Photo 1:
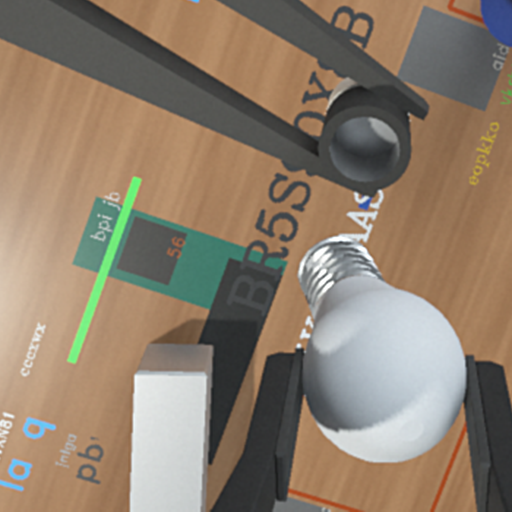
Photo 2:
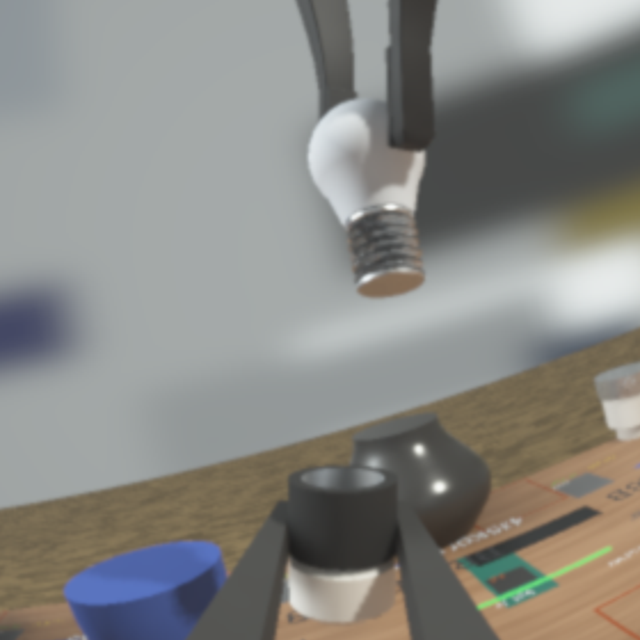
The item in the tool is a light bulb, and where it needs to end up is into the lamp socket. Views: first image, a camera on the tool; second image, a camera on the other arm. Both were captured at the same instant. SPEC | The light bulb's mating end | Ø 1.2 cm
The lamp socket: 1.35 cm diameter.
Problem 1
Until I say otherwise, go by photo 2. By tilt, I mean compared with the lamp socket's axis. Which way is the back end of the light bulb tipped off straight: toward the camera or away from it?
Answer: The back end is tipped away from the camera.

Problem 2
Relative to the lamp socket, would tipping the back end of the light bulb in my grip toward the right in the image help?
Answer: Yes

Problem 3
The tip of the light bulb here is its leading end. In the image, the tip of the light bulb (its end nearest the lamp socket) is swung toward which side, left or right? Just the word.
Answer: right

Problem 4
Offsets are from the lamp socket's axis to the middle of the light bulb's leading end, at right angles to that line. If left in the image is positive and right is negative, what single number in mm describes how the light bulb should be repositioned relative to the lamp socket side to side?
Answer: +7.9 mm

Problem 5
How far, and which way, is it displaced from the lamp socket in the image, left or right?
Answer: 7.9 mm right
